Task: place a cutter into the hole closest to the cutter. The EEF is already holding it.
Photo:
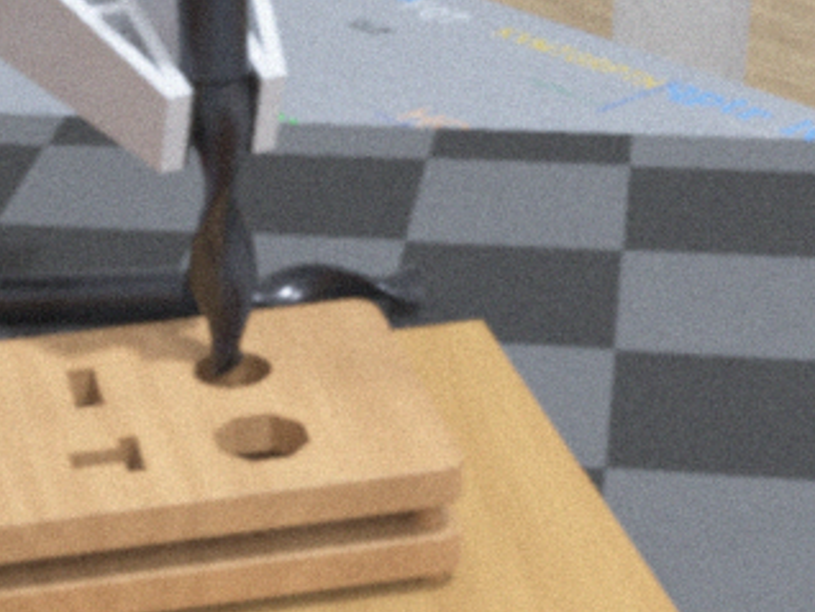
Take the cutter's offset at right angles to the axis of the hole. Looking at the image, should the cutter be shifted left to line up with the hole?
No
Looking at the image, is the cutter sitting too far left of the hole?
Yes
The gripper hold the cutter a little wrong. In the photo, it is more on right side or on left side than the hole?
Left side
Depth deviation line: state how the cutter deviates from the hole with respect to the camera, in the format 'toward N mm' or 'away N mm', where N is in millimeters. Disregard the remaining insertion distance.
away 2.1 mm
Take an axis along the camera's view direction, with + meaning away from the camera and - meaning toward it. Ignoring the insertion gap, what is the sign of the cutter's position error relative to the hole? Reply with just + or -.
+
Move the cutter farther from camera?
No
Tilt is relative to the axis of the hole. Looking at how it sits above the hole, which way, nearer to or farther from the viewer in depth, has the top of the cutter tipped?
Away from the viewer
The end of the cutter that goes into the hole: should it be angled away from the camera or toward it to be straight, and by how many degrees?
Away from the camera, 2.8°
